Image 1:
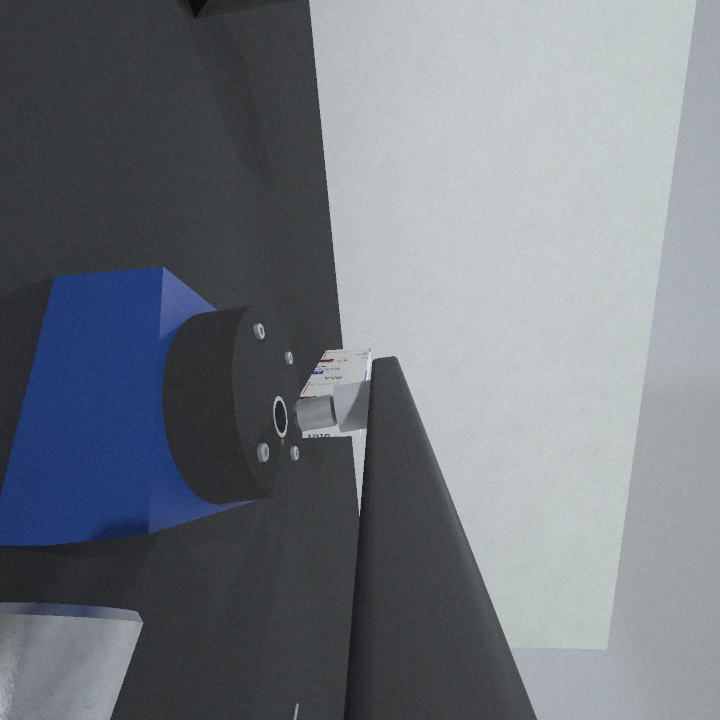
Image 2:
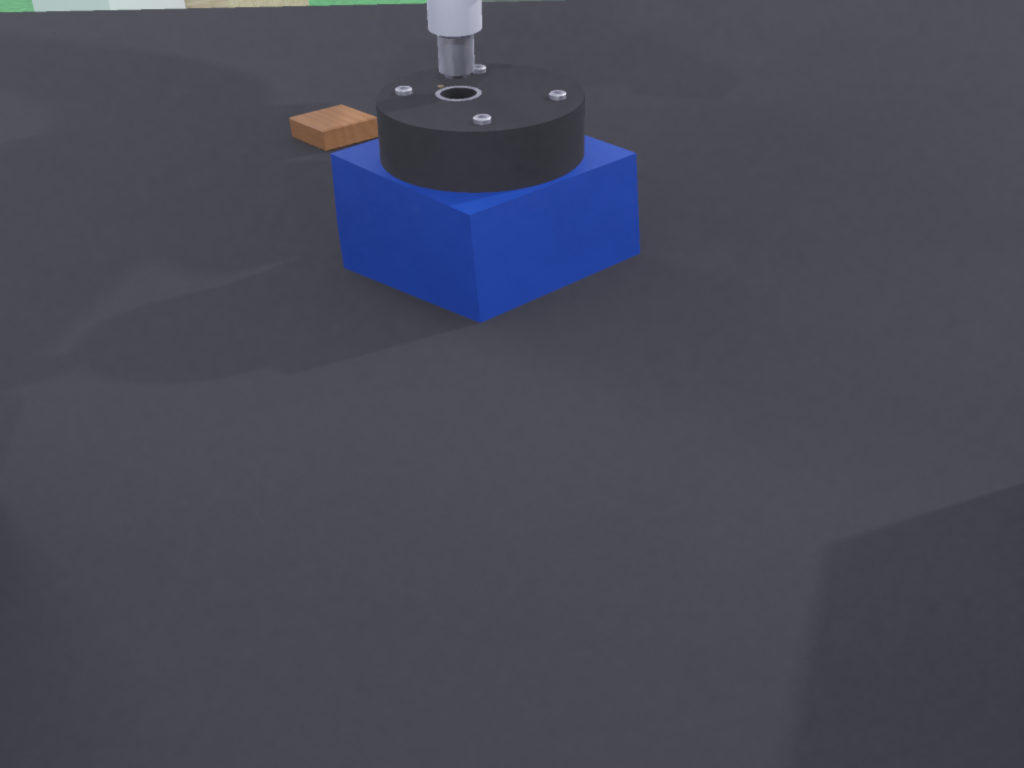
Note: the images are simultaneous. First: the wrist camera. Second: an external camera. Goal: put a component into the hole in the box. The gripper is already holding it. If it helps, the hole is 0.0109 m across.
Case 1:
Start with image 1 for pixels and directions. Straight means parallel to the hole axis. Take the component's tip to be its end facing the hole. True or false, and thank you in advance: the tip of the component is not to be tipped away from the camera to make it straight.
False
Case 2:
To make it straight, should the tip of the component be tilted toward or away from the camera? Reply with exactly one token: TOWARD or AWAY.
AWAY
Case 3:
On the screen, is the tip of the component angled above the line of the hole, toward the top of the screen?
No
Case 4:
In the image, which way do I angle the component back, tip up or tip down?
Tip up
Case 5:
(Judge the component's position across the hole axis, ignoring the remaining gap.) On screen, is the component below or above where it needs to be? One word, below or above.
below
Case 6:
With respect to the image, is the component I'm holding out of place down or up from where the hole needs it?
down
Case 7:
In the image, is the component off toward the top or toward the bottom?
Bottom
